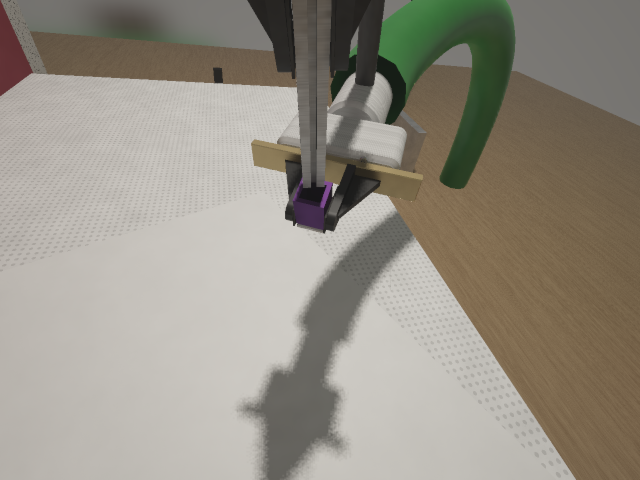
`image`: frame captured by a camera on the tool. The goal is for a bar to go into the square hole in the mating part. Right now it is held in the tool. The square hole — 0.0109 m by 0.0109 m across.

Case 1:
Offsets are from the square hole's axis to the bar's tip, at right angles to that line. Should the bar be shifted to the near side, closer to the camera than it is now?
Yes
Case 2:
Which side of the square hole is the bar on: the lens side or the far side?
the far side
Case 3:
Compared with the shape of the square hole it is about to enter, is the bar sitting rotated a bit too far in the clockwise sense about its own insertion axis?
No
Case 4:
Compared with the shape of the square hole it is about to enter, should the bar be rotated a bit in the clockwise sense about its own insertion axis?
Yes
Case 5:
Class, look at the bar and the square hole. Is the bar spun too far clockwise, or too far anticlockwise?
anticlockwise
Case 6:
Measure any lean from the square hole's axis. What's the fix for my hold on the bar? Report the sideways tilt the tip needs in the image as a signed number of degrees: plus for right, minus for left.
2°
